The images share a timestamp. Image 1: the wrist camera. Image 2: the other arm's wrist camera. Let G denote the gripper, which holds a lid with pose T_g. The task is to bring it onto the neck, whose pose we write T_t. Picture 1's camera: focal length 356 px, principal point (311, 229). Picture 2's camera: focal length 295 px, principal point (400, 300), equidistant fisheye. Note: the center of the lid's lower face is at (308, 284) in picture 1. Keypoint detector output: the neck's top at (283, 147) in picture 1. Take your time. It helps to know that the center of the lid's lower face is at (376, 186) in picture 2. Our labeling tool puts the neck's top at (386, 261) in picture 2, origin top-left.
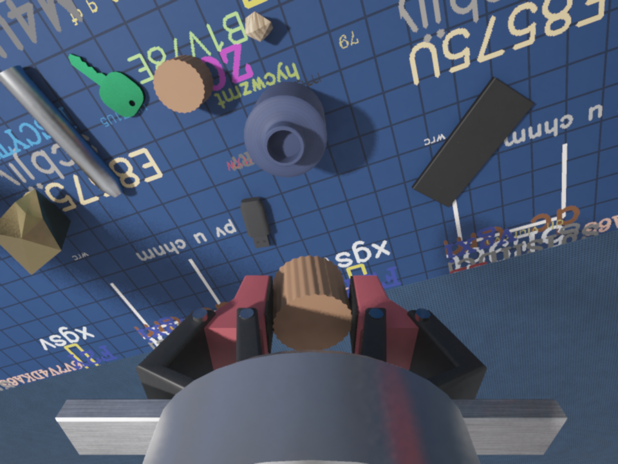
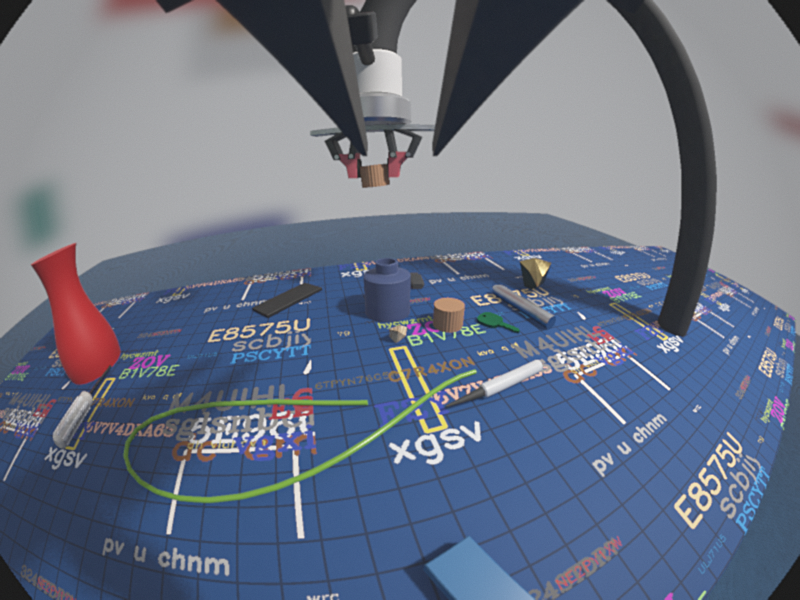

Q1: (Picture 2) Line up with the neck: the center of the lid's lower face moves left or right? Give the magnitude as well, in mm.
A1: Right, 8.6 mm
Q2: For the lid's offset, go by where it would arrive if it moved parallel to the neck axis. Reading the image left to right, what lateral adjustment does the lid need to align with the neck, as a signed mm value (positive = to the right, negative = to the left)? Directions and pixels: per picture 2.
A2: +8.6 mm
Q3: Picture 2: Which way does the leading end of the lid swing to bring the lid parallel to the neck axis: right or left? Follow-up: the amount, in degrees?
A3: Left, 5°
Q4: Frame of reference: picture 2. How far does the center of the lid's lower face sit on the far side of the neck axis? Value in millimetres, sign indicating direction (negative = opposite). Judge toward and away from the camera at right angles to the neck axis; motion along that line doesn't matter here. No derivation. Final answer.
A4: 36.2
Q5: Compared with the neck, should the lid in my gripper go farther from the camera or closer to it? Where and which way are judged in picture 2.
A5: It should go closer to the camera.
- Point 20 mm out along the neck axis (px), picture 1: (281, 160)
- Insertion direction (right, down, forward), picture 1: [0.00, -0.53, 0.85]
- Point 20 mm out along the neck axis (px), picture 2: (385, 242)
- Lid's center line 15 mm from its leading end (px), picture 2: (374, 172)
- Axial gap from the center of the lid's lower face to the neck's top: 72.4 mm
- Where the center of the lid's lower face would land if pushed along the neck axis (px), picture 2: (377, 251)
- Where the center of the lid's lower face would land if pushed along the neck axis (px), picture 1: (309, 203)
